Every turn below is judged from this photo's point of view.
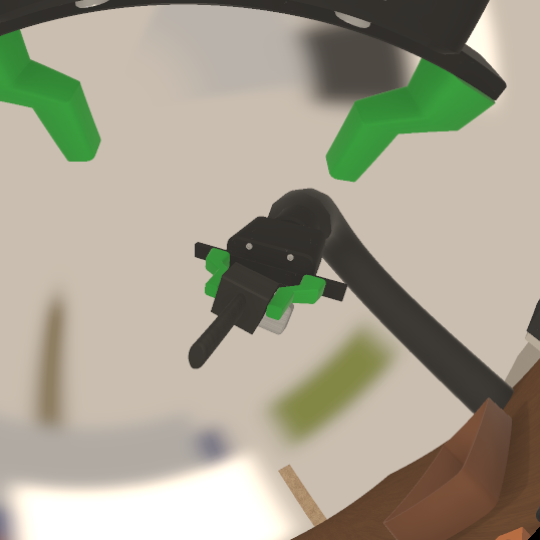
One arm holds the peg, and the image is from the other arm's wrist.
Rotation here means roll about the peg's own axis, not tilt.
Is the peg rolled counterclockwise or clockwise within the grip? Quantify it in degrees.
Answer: clockwise, 12°
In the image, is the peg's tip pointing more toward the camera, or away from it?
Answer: toward
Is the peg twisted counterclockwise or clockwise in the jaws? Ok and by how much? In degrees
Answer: clockwise, 12°
